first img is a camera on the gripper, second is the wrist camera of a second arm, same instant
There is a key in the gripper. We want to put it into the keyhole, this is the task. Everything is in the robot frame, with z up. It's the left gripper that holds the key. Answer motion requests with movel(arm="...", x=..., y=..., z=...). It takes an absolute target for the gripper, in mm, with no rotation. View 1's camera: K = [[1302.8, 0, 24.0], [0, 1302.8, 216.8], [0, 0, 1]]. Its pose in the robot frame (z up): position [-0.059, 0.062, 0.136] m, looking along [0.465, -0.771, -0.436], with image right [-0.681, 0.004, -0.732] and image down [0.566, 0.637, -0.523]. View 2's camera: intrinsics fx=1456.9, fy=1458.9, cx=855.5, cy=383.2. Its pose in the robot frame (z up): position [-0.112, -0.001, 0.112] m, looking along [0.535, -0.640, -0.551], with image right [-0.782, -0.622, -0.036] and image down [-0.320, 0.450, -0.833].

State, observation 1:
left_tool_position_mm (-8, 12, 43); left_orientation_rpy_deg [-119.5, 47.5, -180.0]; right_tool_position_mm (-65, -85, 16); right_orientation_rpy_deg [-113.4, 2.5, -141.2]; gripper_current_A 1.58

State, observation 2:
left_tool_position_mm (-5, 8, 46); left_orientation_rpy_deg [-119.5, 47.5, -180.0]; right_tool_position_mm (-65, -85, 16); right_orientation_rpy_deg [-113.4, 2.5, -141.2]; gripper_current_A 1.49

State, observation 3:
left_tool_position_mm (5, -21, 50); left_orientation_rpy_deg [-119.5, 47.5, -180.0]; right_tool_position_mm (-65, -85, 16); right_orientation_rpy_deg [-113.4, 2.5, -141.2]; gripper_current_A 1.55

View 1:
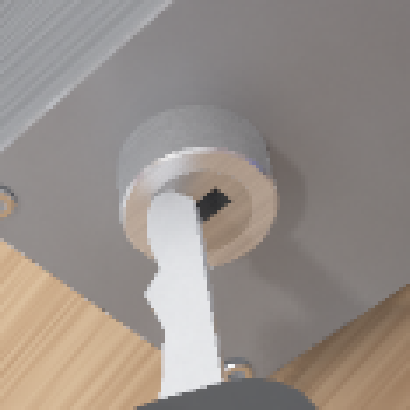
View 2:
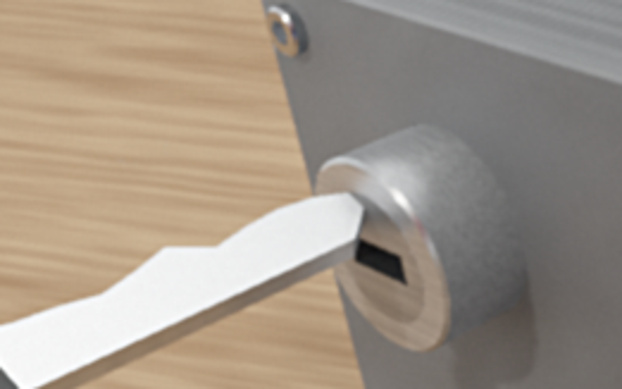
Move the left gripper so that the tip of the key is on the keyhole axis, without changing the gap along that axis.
movel(arm="left", x=3, y=-21, z=45)
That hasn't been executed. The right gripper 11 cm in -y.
movel(arm="right", x=-65, y=-195, z=16)
